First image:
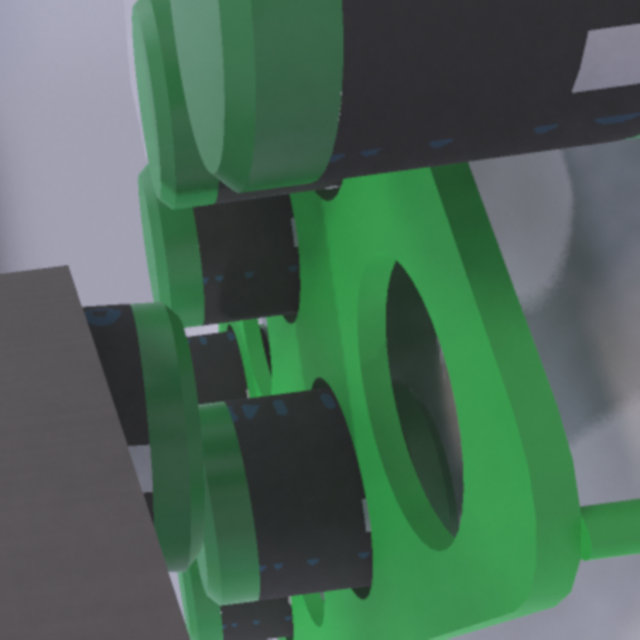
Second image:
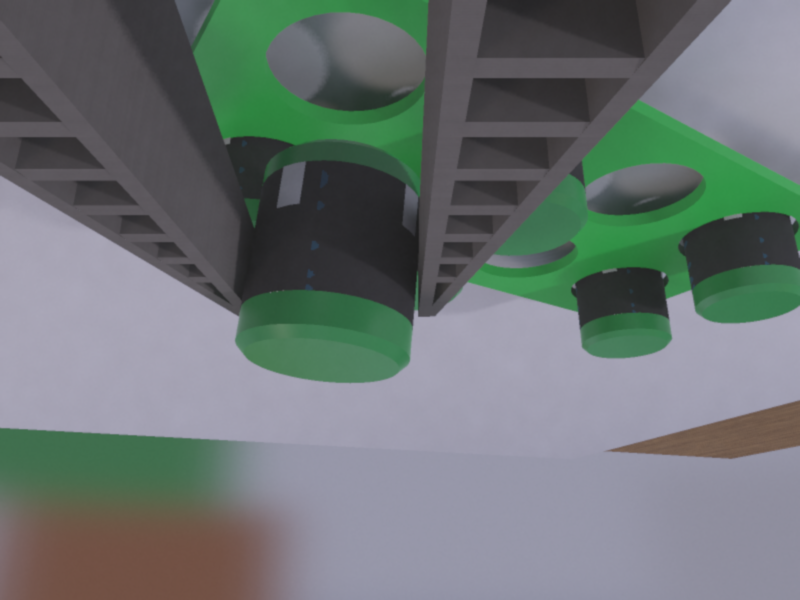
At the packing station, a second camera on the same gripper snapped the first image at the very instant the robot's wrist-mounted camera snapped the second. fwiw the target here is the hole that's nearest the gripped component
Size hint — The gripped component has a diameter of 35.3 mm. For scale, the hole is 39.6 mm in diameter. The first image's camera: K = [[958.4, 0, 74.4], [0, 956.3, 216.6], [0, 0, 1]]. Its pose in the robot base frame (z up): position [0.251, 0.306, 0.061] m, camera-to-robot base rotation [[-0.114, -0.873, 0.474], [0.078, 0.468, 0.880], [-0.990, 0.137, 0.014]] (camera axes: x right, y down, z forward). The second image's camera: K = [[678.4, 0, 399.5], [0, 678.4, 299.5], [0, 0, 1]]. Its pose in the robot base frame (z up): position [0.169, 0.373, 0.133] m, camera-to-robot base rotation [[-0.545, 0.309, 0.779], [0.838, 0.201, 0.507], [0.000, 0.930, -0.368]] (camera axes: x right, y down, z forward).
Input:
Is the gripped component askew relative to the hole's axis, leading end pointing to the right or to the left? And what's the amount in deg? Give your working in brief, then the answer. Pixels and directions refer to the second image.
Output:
Leading end at (345, 180)
30 mm back along its center line: (329, 304)
If it were straight, that would be at (341, 304)
The difference has a component of 11.8 px to the left
At about 4.83 px/mm, that's 11.8 / 4.83 = 2.4 mm
Its back end leans asin(2.4 / 30) = 5° that way, so its leading end points to the right
Answer: right, 5°
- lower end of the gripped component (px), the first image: (185, 431)
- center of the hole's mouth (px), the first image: (403, 397)
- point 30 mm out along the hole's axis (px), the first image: (181, 427)
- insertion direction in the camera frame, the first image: [0.99, -0.14, -0.01]
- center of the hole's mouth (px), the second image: (347, 74)
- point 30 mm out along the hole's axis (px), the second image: (343, 182)
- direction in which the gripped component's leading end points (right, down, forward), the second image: [0.08, -0.93, 0.36]
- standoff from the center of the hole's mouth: 29.6 mm
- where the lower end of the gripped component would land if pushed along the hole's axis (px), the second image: (349, 73)
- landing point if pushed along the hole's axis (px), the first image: (404, 402)
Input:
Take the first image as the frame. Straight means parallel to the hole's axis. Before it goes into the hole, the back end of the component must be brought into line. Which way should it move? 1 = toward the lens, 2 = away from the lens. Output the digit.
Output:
2
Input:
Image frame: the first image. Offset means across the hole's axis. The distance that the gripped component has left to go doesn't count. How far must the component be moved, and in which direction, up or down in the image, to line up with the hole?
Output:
0.6 mm up
